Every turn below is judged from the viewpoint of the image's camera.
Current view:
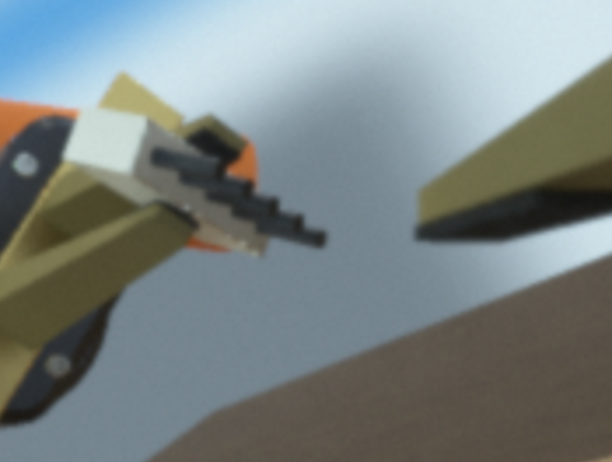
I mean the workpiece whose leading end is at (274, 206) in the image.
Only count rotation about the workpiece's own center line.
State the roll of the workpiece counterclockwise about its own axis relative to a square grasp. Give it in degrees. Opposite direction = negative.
16
